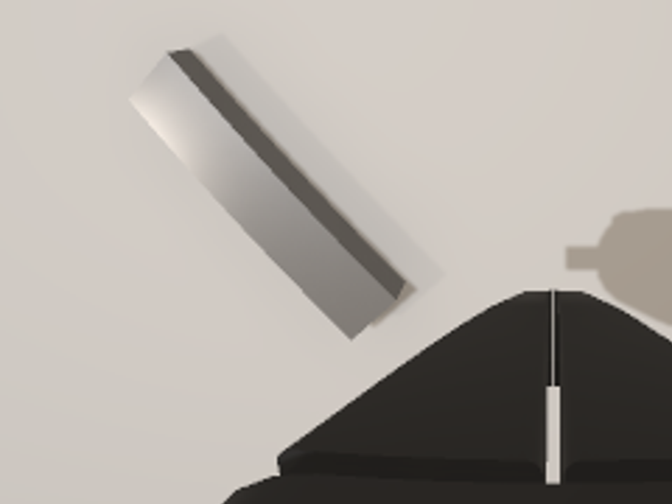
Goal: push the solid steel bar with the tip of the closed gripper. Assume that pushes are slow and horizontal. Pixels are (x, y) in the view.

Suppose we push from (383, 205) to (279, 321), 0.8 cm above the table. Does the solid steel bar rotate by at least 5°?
Yes.
